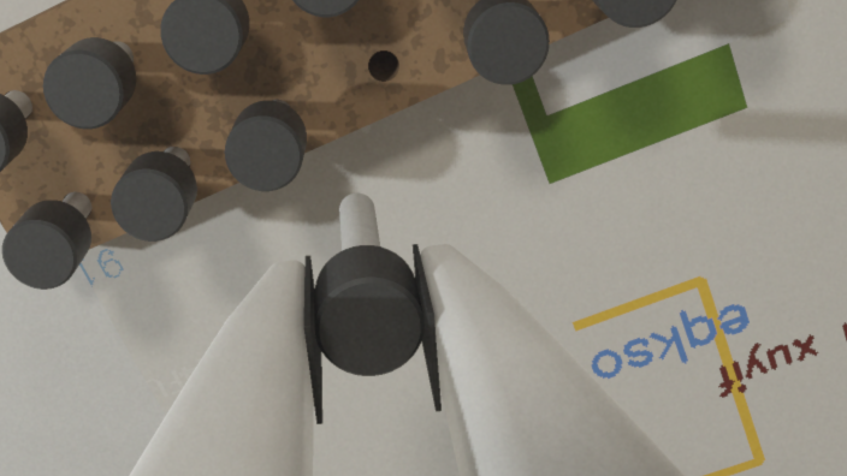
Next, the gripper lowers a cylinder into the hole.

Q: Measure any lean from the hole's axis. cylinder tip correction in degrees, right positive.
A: 3.4
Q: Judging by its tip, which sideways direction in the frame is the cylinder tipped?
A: Left
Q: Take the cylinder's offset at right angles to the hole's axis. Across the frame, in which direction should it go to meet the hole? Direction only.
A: right
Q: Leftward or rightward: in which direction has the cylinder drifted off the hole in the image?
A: Leftward
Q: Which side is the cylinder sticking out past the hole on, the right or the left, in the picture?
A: left
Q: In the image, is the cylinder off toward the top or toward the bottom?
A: Bottom
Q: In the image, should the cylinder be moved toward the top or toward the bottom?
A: Top
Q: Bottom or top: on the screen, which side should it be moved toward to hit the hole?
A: top
